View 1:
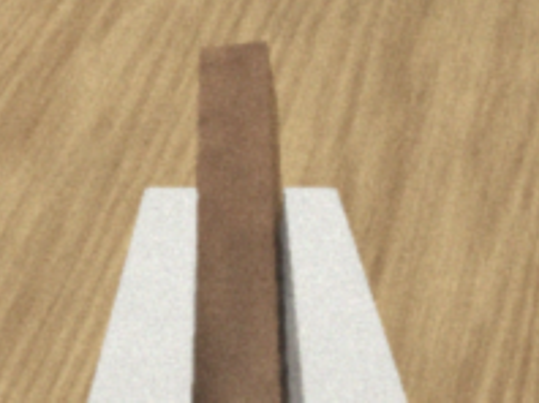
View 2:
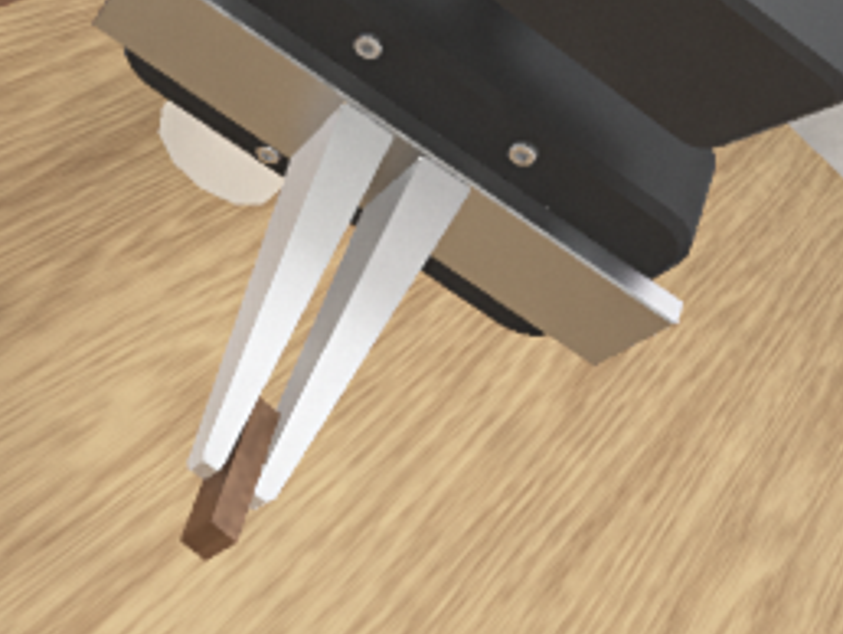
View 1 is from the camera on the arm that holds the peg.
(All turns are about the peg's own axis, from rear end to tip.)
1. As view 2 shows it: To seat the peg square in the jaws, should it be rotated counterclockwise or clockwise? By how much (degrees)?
9° counterclockwise
